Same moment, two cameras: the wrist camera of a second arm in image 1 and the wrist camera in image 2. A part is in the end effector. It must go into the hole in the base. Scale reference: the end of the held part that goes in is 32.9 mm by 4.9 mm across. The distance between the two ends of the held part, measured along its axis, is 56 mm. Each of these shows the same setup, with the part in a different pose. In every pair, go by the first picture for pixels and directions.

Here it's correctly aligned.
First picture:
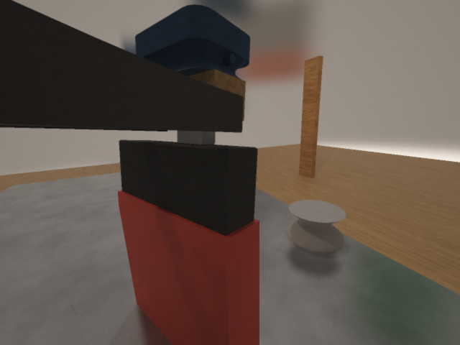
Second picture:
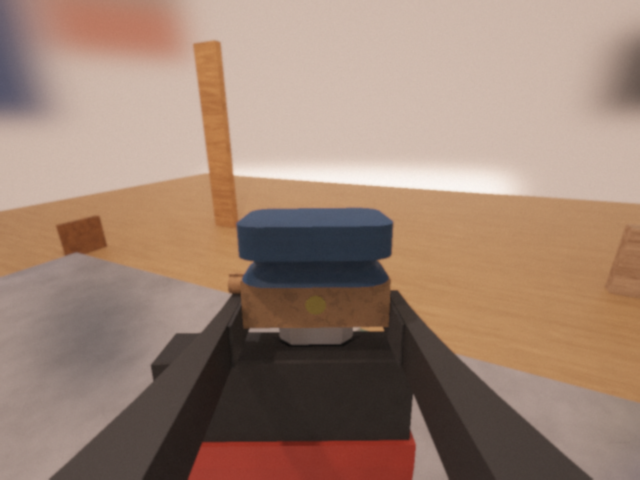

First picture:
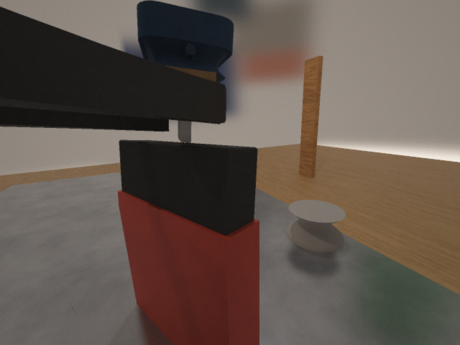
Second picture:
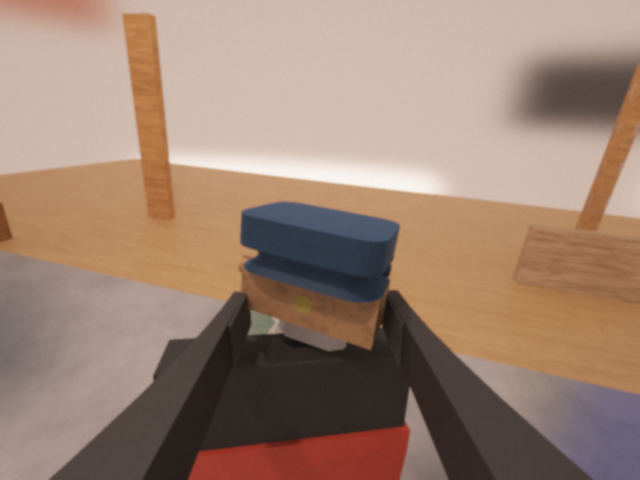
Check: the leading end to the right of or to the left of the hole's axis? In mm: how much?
left, 5 mm

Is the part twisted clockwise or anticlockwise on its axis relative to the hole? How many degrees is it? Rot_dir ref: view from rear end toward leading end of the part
clockwise, 33 degrees

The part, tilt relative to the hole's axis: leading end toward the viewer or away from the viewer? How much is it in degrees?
away, 4 degrees

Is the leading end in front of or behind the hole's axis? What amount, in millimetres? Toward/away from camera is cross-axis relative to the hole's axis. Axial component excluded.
behind, 3 mm

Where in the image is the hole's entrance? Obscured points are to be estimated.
(192, 143)

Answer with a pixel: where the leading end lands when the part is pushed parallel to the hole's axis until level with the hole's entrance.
(183, 143)
